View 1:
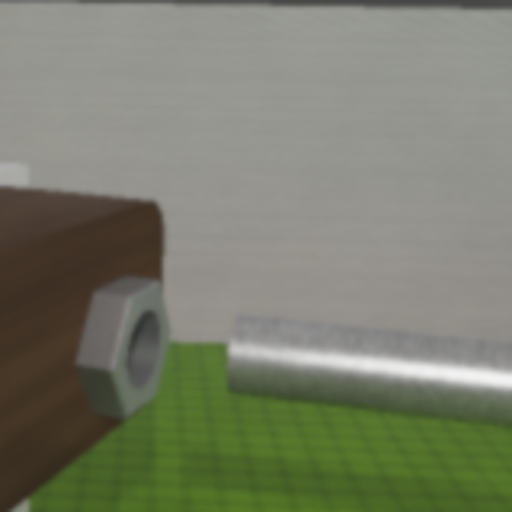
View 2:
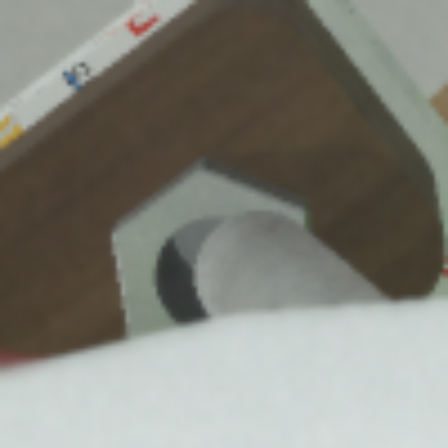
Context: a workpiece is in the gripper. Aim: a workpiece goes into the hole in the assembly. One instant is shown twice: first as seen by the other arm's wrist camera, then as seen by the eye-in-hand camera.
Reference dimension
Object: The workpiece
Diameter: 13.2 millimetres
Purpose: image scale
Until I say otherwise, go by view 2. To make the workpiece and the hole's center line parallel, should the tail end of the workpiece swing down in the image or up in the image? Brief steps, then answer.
Tip at [259, 274]
20 mm back along its center line: [282, 300]
If it were straight, that would be at [252, 323]
The difference has a component of 21.4 px up in the image
At about 10.28 px/mm, that's 21.4 / 10.28 = 2.1 mm
Its tail end leans asin(2.1 / 20) = 6° that way, so its tip points down in the image
Final answer: Down
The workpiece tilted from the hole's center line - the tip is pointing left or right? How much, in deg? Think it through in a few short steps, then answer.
Tip at [259, 274]
20 mm back along its center line: [282, 300]
If it were straight, that would be at [252, 323]
The difference has a component of 31.0 px right
At about 10.64 px/mm, that's 31.0 / 10.64 = 2.9 mm
Its tail end leans asin(2.9 / 20) = 8° that way, so its tip points left
Final answer: Left, 8°
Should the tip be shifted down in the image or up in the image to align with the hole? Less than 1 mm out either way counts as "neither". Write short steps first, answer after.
Tip at [259, 274], hole at [217, 277]
Gap along the axis ≈ 13.6 mm
Pushed straight in, it lands at [264, 245]
Its miss has a component of 31.3 px up in the image
Scale that way ≈ 9.08 px/mm
Offset = 31.3 / 9.08 = 3.4 mm
Final answer: Down
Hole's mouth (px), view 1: [144, 349]
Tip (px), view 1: [234, 354]
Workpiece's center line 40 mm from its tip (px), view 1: [492, 383]
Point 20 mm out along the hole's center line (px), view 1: [259, 370]
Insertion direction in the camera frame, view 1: [-0.89, -0.16, 0.43]
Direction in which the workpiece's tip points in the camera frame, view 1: [-0.96, -0.11, 0.27]
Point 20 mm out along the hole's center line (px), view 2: [207, 324]
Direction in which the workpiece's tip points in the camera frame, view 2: [-0.21, -0.17, 0.96]
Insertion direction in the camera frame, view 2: [-0.07, -0.28, 0.96]
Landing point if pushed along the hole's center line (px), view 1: [158, 341]
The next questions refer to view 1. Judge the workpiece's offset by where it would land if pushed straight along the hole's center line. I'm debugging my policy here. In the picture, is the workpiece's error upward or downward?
Upward
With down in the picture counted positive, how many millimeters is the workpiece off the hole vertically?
-1.8 mm
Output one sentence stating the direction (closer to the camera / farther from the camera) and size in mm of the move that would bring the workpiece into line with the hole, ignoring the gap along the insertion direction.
Move it 5.9 mm closer to the camera.
